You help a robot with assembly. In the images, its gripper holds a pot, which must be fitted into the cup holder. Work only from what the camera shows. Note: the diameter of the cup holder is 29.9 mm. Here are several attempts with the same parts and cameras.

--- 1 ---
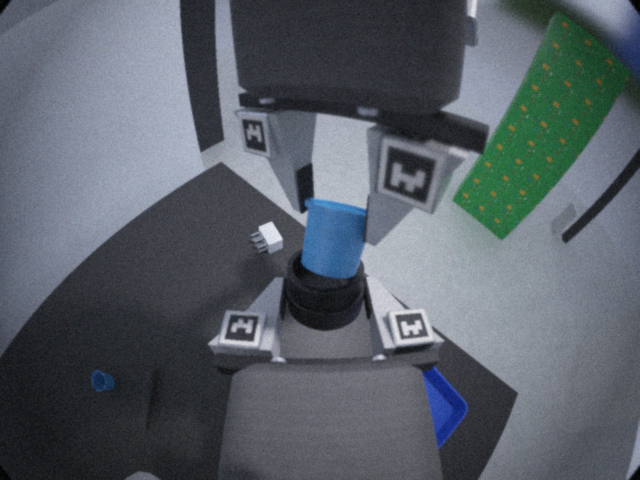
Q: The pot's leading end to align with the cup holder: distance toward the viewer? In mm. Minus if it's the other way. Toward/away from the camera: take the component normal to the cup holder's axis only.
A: -5.5
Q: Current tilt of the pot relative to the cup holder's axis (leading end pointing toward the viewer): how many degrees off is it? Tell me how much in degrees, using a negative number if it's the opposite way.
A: 18
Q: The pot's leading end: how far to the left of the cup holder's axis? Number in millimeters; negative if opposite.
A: -1.5
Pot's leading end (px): [329, 265]
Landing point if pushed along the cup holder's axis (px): [328, 273]

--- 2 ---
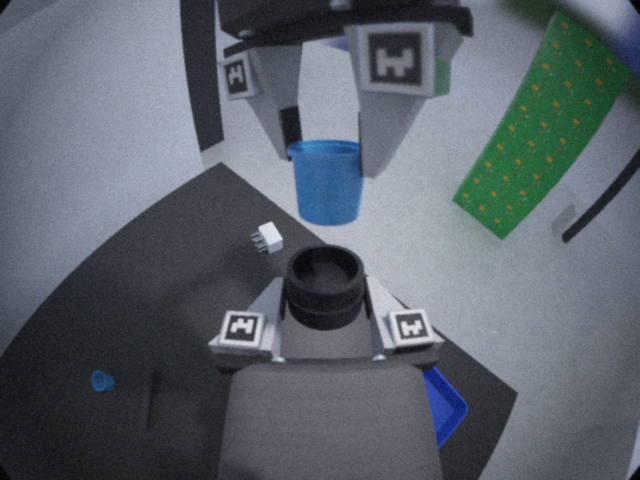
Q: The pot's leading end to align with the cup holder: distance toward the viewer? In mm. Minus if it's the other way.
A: -1.1
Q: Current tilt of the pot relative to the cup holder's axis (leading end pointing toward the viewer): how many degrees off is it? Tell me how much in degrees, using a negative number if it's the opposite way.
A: 0
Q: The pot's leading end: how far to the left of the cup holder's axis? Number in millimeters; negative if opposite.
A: -0.9
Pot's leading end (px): [328, 211]
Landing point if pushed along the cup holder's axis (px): [327, 266]

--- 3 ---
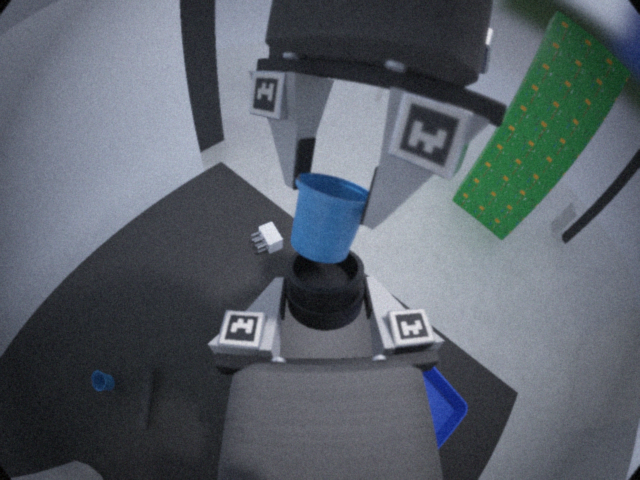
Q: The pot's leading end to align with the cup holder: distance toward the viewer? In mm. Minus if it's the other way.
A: -4.4
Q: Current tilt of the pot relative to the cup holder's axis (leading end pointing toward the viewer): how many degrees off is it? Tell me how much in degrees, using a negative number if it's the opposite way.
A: 4
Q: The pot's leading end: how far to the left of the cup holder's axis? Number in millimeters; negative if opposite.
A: 2.7
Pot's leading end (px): [319, 245]
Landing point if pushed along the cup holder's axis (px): [319, 271]

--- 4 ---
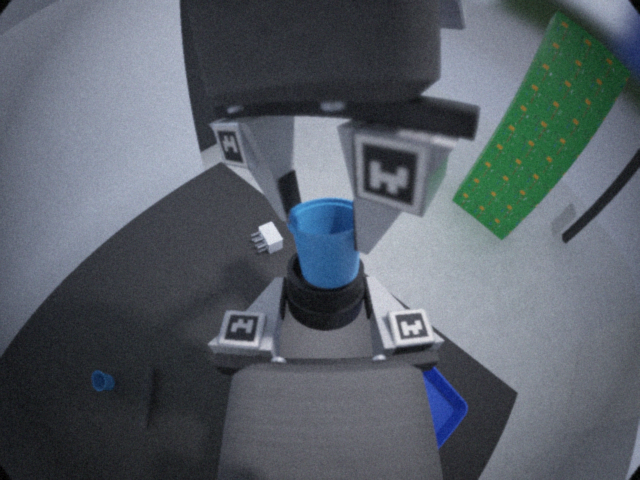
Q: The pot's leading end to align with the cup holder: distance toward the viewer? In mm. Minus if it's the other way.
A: -6.4
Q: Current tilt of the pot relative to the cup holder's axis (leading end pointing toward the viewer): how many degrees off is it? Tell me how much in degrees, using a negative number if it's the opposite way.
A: -1
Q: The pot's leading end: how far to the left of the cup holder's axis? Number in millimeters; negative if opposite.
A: -2.0
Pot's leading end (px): [330, 267]
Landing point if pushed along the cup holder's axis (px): [329, 274]
